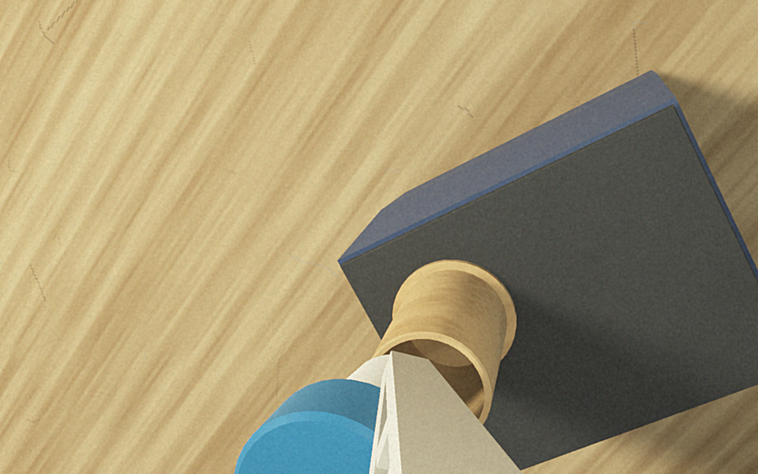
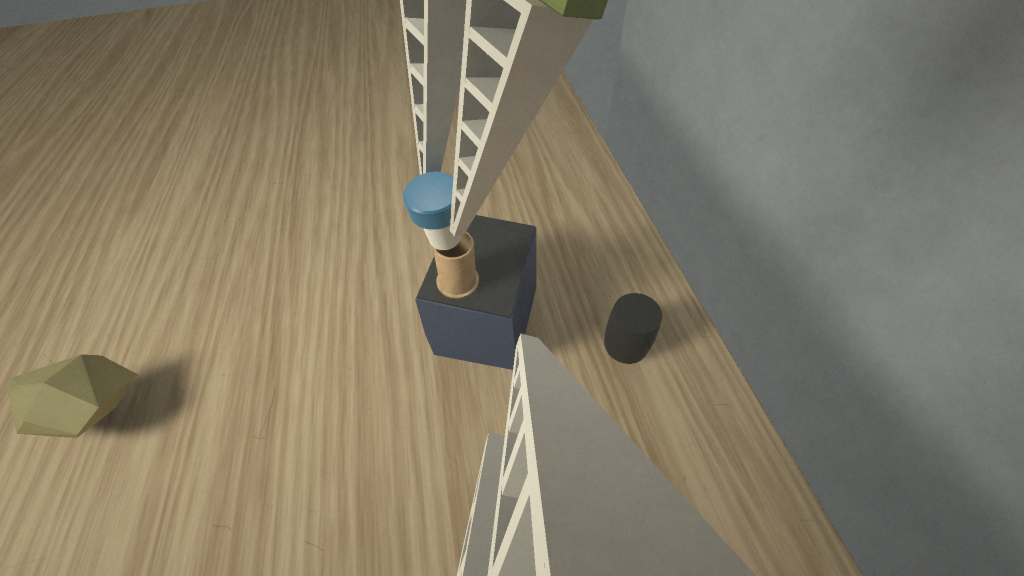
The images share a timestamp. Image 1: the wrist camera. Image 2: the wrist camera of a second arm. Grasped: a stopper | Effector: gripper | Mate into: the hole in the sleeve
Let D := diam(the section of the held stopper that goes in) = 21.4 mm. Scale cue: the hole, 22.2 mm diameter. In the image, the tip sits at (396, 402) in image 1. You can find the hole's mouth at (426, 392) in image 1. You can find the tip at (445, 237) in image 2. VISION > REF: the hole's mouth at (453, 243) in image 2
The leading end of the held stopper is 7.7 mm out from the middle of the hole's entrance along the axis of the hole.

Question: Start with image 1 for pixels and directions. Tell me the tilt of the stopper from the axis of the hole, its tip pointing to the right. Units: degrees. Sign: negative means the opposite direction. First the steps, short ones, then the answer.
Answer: Tip at (396, 402)
20 mm back along its center line: (362, 453)
If it were straight, that would be at (372, 458)
The difference has a component of 11.3 px to the left
At about 6.17 px/mm, that's 11.3 / 6.17 = 1.8 mm
Its tail end leans asin(1.8 / 20) = 5° that way, so its tip points to the right
Answer: +5
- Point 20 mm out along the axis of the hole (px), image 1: (407, 444)
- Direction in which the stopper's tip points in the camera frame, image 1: [0.30, -0.24, 0.92]
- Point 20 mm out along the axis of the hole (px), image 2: (450, 219)
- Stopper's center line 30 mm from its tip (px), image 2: (434, 201)
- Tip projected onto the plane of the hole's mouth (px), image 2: (446, 246)
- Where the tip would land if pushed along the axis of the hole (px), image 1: (404, 384)

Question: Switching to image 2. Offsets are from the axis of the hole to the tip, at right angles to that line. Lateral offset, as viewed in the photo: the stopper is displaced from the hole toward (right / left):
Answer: Left

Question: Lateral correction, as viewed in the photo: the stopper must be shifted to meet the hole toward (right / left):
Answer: Right

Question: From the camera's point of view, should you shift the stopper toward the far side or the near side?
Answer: The far side

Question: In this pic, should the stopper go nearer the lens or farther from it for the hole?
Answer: Farther
